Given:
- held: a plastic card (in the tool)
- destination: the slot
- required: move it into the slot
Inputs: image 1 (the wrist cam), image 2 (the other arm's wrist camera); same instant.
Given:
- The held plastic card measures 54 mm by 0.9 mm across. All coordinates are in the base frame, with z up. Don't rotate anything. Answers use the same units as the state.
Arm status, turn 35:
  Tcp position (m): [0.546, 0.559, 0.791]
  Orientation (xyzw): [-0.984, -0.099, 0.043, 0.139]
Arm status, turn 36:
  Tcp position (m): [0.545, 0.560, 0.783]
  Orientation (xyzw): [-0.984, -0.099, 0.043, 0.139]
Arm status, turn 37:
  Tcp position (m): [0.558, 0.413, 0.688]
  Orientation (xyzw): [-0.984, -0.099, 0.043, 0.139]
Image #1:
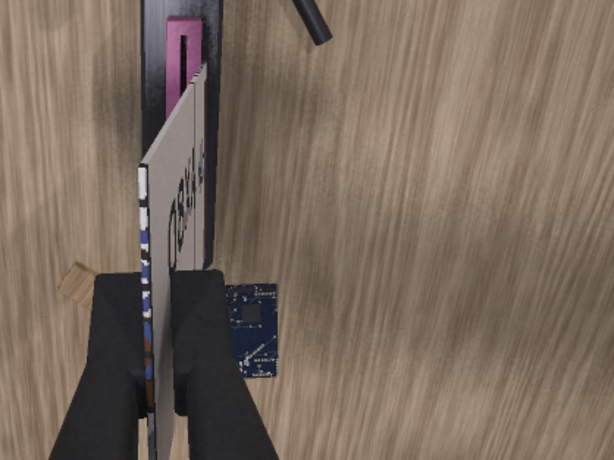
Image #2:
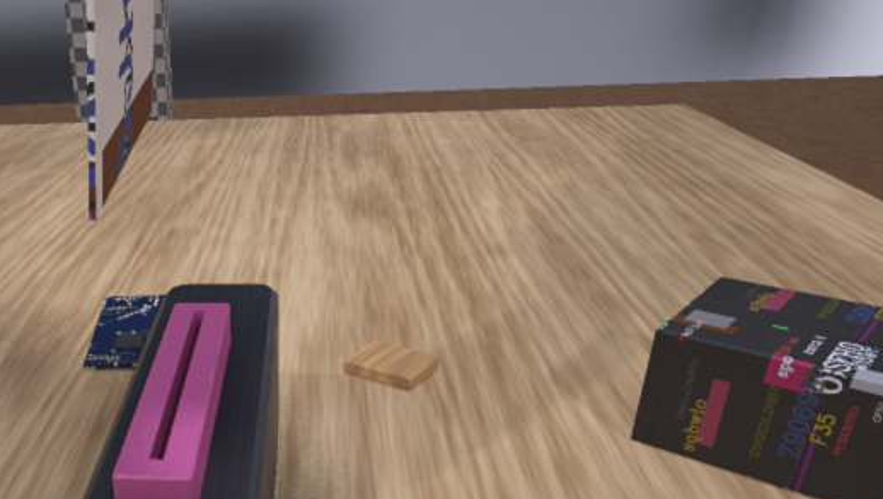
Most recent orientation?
[-0.984, -0.099, 0.043, 0.139]
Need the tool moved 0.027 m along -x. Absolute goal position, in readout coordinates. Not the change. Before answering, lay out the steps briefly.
Now at [0.558, 0.413, 0.688]
Move by [-0.027, 0.000, 0.000]
x: 0.558 - 0.027 = 0.531
y: 0.413 + 0.000 = 0.413
z: 0.688 + 0.000 = 0.688
So: [0.531, 0.413, 0.688]
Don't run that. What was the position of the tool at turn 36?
[0.545, 0.560, 0.783]
